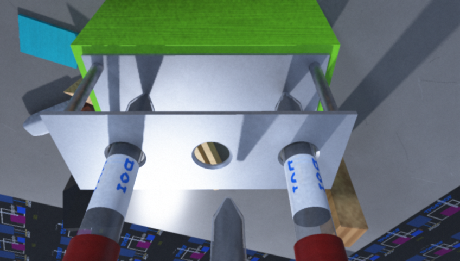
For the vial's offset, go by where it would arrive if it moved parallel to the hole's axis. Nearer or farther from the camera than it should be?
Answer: farther

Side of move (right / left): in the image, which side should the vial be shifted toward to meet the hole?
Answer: Left

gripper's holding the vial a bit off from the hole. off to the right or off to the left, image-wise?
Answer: to the right

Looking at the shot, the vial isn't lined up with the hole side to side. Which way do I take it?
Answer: Left

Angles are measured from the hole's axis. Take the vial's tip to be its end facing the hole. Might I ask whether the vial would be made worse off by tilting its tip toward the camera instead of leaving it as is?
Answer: No

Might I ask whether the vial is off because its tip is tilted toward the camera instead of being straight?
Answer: No
